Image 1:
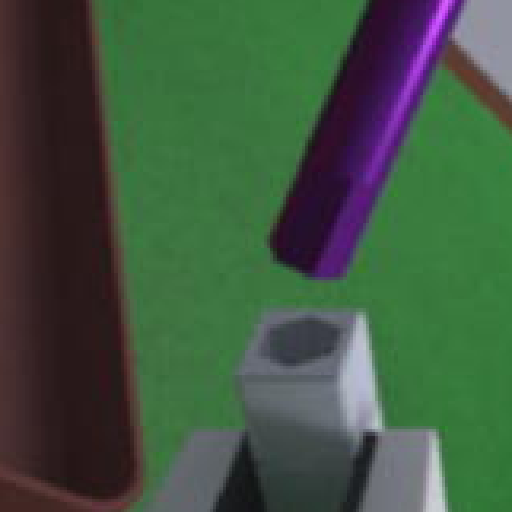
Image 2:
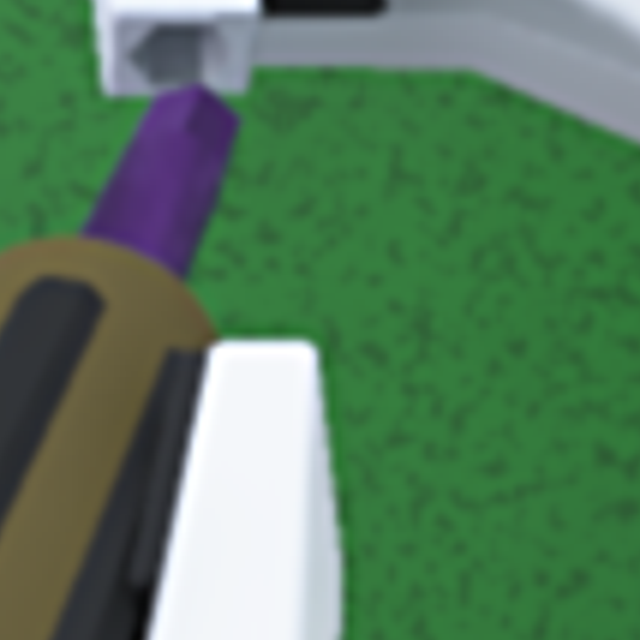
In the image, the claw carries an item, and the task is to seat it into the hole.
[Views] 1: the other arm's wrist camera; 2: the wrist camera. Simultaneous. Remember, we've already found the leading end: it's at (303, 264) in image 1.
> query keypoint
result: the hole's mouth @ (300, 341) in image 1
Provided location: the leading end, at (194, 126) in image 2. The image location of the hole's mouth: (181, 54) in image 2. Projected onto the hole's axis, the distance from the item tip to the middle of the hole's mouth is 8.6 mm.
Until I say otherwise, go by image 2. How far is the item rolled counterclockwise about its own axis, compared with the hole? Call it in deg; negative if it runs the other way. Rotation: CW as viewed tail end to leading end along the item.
+22

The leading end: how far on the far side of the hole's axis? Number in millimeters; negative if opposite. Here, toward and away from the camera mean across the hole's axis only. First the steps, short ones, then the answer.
Image 2: leading end at (194, 126), hole at (181, 54)
Image 1: leading end at (303, 264), hole at (300, 341)
Let g be the gap along the axis, d the offset away from image 2's camera, and s the offset to the right in image 2
s ≈ 0.2 mm
In image 2 it looks 5.4 mm out along the axis: 0.75 g + 0.66 d = 5.4
In image 1 it looks 1.6 mm across the axis (right is positive): -0.98 d - 0.17 s = 1.6
Solving: g = 8.7 mm, d = -1.7 mm
Answer: -1.7

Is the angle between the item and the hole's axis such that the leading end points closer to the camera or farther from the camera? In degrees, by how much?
Farther, 30°

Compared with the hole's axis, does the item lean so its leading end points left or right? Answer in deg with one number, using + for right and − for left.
+13

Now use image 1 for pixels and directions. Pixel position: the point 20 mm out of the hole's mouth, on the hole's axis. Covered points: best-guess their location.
(262, 151)

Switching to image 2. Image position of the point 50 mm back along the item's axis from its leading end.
(35, 466)

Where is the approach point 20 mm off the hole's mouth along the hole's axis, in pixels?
(210, 263)

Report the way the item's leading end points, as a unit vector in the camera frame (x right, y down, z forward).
[0.00, -0.38, 0.93]

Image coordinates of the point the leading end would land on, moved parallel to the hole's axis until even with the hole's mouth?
(182, 40)

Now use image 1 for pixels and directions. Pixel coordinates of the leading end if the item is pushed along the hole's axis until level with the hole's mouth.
(318, 340)

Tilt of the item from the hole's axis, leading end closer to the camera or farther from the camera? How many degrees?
Closer, 9°

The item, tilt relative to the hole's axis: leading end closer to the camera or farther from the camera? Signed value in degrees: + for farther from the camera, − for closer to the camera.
-9
